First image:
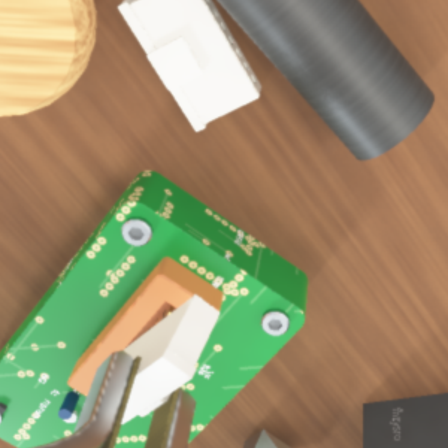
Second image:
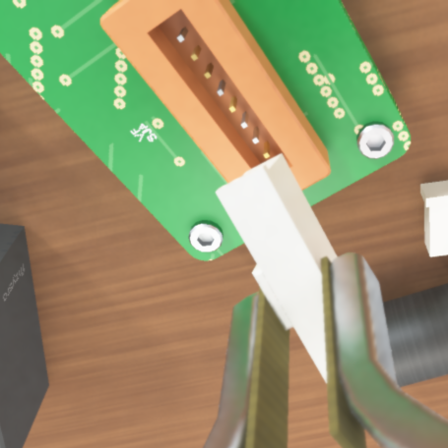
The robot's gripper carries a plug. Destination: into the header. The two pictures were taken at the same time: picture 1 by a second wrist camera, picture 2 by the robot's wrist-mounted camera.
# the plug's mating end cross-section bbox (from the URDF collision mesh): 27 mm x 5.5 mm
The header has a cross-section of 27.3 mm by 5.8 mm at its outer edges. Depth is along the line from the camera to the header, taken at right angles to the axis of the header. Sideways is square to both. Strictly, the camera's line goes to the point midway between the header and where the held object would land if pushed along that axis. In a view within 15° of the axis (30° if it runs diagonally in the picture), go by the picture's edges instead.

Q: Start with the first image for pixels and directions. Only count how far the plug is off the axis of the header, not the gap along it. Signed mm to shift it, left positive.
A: 4.0 mm
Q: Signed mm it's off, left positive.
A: -4.0 mm
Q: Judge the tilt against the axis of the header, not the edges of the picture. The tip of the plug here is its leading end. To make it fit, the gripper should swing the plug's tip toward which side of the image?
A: Left
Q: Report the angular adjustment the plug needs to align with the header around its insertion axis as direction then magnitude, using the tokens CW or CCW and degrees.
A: CCW 3
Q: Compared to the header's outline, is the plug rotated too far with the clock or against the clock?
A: with
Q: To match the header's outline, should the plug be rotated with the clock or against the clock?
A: against
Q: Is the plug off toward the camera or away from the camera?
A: toward the camera
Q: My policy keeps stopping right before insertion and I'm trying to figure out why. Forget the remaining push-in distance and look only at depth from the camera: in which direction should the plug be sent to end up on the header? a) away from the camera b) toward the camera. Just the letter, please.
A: a
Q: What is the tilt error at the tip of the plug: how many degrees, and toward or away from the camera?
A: 17° toward the camera
